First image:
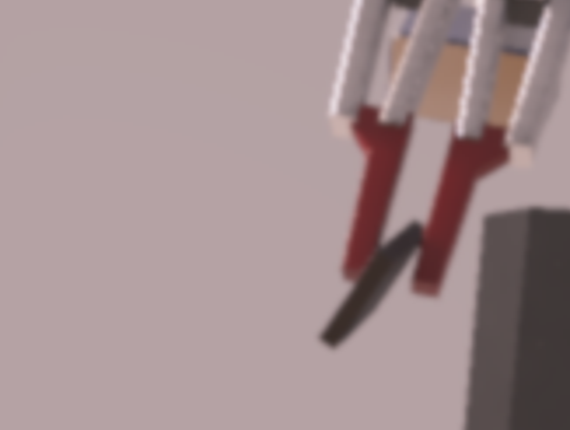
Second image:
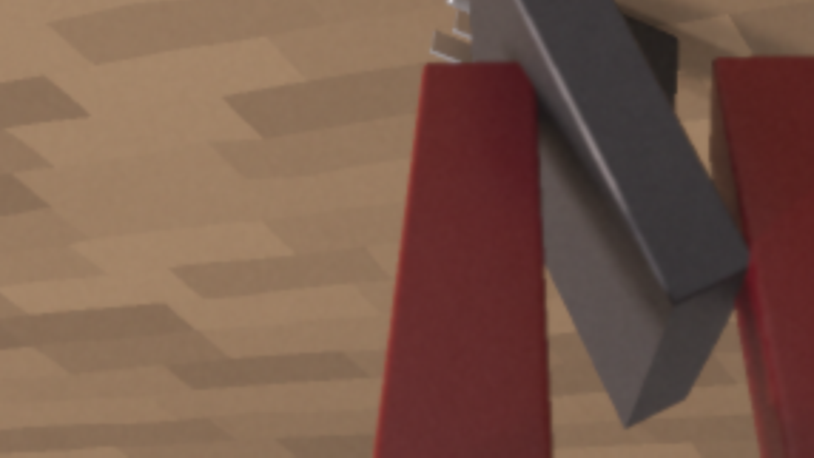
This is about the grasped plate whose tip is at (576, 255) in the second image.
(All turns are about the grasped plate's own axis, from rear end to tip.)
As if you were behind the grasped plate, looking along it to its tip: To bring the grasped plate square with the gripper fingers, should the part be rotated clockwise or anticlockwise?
Clockwise
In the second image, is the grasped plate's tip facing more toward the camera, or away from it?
Away
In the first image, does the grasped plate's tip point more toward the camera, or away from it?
Toward
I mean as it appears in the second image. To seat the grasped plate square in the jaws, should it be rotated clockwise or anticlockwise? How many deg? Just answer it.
Clockwise, 24.3 deg
